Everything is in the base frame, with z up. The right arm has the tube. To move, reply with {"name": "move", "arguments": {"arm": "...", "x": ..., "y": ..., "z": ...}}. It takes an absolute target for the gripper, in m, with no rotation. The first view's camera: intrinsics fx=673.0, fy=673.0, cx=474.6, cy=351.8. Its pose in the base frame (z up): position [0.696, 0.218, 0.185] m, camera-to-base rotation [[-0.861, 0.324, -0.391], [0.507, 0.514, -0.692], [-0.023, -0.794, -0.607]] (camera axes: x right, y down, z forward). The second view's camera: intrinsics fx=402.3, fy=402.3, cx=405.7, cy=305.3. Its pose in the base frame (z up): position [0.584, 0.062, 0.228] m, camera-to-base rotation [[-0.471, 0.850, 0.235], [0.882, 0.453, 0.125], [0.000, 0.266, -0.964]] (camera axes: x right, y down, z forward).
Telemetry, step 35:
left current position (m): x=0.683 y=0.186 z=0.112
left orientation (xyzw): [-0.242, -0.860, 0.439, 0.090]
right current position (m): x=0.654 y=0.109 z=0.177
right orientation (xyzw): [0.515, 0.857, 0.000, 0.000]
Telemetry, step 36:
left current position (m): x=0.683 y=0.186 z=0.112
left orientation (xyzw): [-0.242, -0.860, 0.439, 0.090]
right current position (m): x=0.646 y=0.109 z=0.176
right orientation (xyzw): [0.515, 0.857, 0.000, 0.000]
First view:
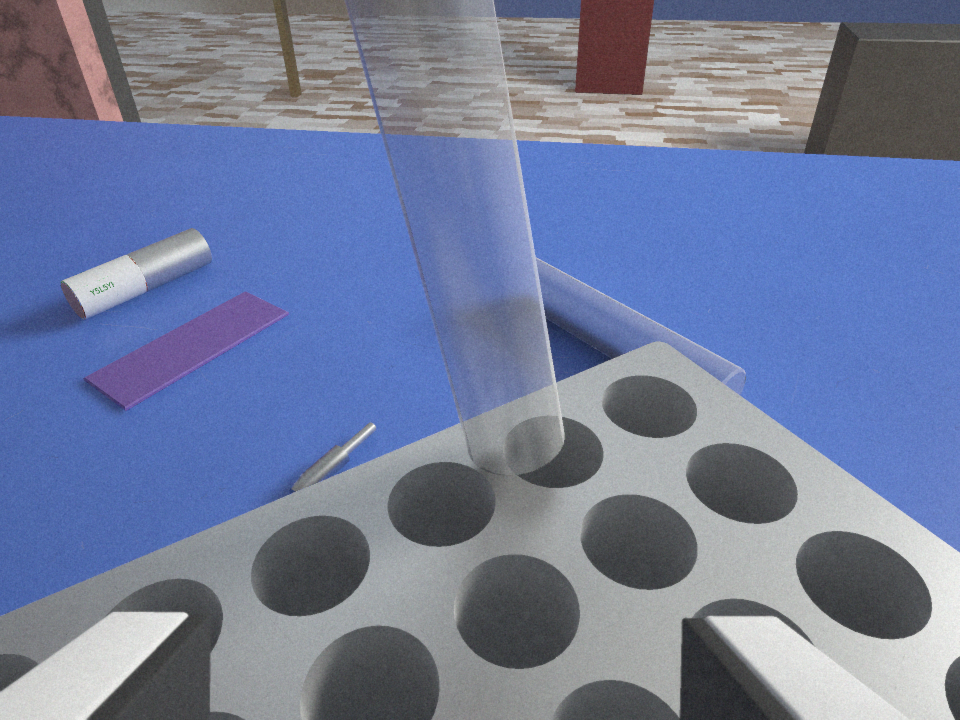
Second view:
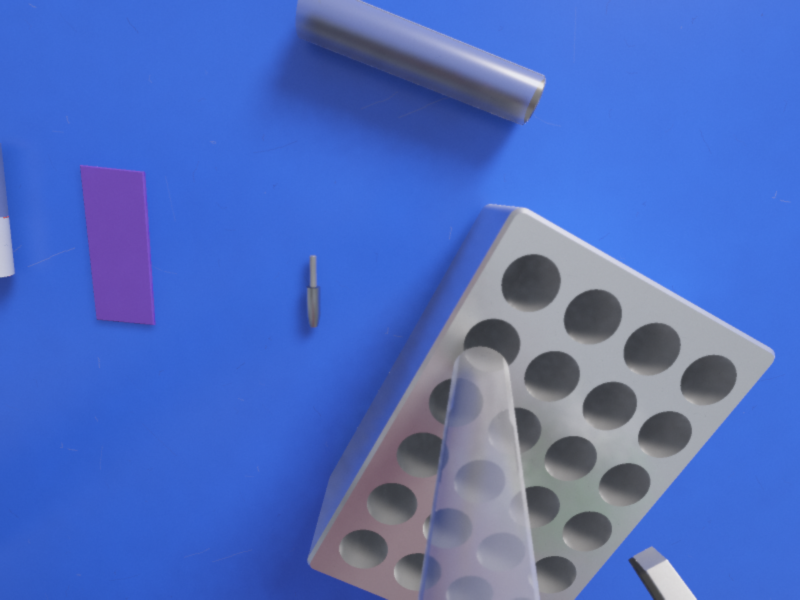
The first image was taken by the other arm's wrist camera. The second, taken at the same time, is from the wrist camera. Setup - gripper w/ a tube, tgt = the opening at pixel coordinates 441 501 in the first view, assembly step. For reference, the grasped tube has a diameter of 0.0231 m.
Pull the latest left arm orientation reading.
[-0.242, -0.860, 0.439, 0.090]
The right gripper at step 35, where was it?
x=0.654 y=0.109 z=0.177
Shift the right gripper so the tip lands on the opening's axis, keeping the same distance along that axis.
{"name": "move", "arguments": {"arm": "right", "x": 0.667, "y": 0.110, "z": 0.176}}
